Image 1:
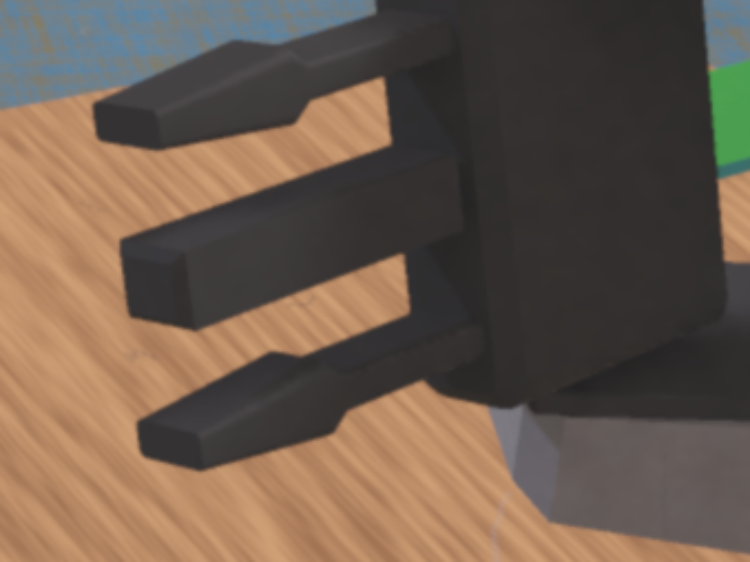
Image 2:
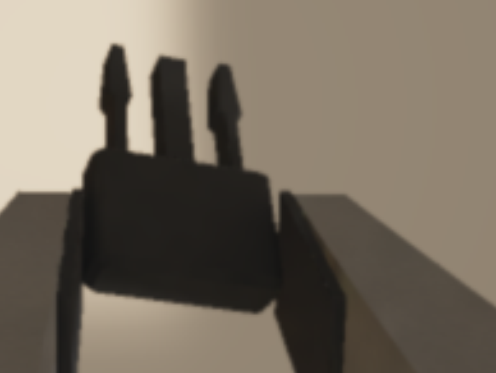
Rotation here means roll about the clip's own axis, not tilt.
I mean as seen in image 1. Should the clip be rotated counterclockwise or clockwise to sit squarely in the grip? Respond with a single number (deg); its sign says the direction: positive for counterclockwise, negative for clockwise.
-16

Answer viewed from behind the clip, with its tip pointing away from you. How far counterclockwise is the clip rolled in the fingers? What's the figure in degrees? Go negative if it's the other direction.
-16

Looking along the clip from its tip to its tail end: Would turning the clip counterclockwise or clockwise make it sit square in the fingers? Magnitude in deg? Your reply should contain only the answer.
clockwise, 16°
